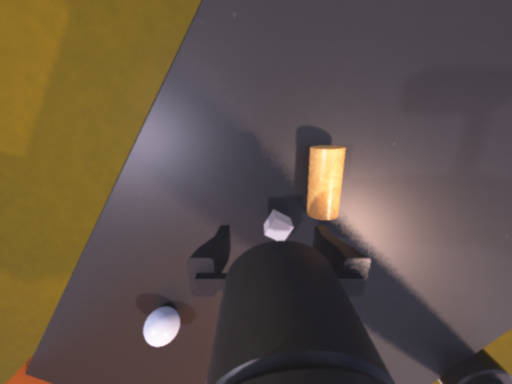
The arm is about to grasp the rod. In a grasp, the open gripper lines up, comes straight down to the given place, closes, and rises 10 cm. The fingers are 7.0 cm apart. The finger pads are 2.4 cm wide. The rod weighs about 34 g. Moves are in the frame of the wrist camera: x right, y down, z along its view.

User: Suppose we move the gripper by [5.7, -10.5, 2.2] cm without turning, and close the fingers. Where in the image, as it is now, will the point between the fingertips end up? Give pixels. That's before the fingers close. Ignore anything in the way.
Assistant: [330, 121]

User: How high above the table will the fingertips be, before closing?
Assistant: 1.2 cm

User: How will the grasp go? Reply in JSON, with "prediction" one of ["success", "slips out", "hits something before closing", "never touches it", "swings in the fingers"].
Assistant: {"prediction": "never touches it"}

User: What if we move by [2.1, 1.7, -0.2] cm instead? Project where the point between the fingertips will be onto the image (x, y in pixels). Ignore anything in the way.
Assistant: [297, 258]

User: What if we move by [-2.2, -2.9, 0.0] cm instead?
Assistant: [245, 203]

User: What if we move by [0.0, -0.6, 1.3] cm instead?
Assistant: [270, 228]

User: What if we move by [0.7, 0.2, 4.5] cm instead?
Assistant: [275, 230]

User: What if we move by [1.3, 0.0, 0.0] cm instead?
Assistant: [287, 237]

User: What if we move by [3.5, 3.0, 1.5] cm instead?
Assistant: [308, 266]

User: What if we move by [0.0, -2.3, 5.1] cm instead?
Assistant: [268, 206]
